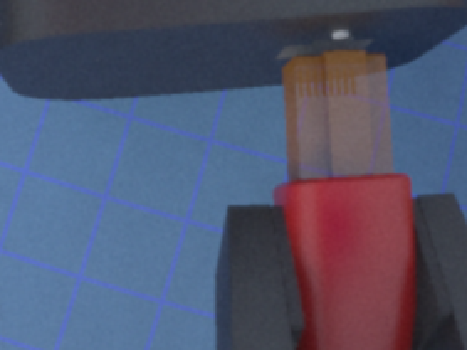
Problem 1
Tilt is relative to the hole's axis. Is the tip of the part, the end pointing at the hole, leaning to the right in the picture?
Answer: Yes
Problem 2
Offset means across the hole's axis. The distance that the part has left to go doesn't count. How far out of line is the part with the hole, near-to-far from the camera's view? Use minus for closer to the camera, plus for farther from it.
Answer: -4 mm
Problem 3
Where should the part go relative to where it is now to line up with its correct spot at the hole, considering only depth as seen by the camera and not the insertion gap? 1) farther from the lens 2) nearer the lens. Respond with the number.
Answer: 1
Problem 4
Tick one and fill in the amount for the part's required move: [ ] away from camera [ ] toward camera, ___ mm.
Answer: Away from camera, 4 mm
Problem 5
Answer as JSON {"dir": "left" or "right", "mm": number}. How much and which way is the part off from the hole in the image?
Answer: {"dir": "right", "mm": 1}
